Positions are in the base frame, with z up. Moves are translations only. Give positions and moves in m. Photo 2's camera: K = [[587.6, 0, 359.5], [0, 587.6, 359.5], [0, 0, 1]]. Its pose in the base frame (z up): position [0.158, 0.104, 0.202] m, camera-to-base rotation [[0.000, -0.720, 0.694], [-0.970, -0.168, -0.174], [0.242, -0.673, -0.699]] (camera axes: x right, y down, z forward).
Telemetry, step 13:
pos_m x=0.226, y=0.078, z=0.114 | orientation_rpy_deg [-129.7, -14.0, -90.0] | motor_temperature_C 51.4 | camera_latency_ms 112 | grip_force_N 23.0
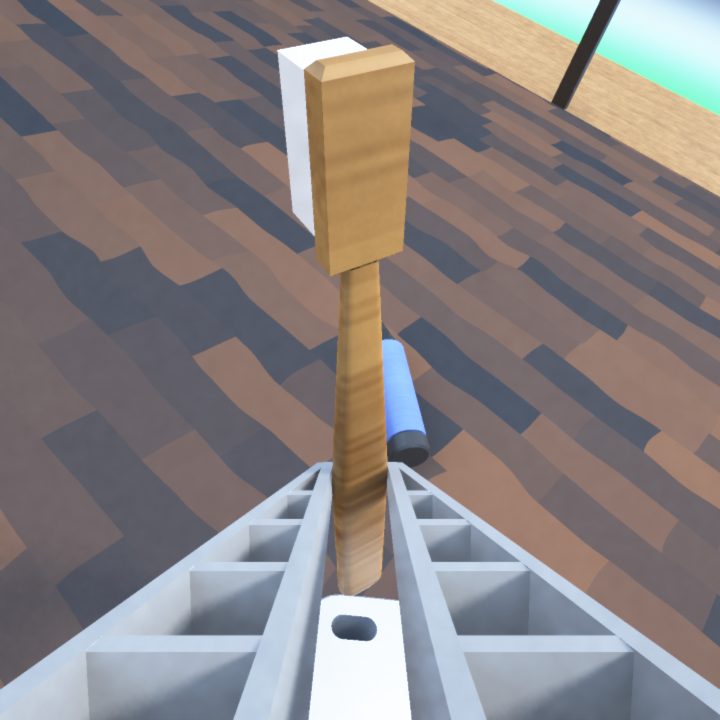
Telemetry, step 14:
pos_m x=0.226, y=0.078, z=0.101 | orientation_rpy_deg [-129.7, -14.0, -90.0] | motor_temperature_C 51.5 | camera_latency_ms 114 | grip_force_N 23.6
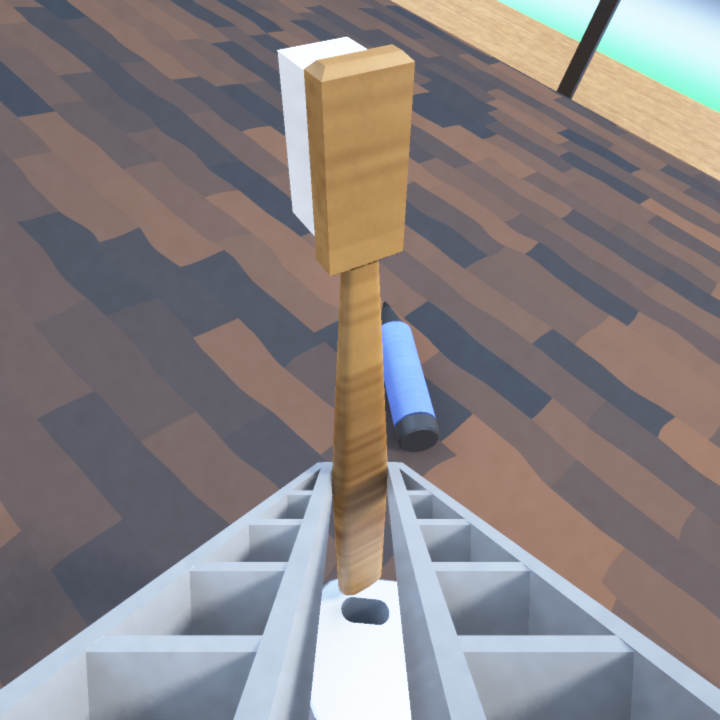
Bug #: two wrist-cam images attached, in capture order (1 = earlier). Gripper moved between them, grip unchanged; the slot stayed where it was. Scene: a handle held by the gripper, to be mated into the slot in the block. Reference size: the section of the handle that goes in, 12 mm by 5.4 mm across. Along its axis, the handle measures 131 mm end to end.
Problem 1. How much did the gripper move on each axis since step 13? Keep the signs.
x=0.000, y=0.000, z=-0.013
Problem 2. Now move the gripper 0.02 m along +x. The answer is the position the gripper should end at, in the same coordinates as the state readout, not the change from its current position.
x=0.246, y=0.078, z=0.101
